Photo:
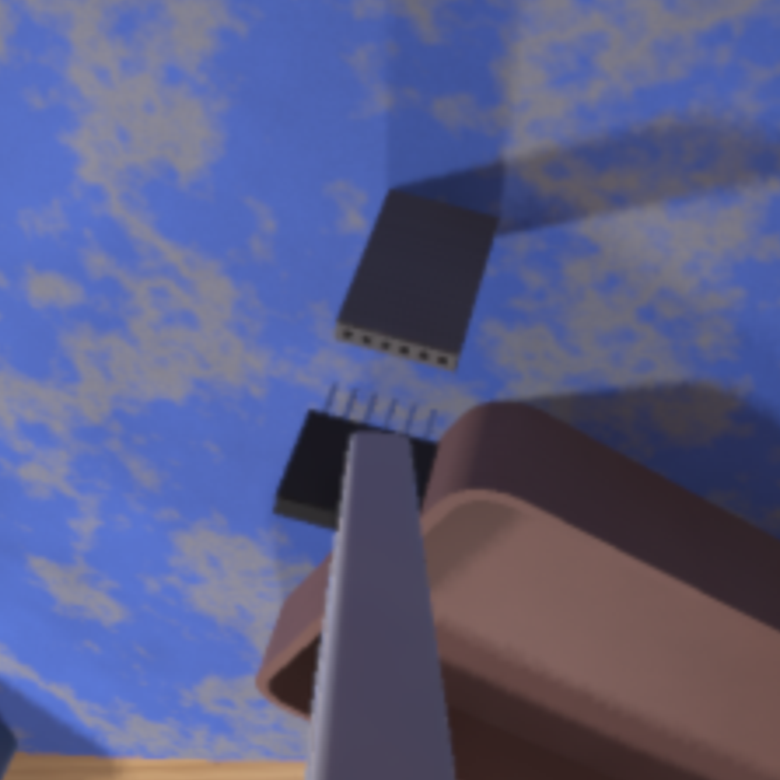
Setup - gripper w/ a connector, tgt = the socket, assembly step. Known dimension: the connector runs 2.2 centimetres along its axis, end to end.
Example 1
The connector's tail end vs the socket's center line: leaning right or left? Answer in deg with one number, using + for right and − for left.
0.3
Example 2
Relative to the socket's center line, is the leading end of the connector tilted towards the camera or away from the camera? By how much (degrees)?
5.8 degrees away
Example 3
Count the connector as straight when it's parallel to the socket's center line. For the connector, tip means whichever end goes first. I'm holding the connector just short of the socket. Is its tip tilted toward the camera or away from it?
Away from the camera.
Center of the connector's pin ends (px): (384, 398)
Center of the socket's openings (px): (395, 348)
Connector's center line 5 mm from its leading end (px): (375, 425)
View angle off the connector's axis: 43.2 degrees
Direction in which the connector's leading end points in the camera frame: [0.20, -0.57, 0.79]
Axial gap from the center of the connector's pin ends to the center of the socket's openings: 8.8 mm
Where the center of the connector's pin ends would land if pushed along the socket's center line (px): (401, 349)
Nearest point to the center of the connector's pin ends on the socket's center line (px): (378, 396)
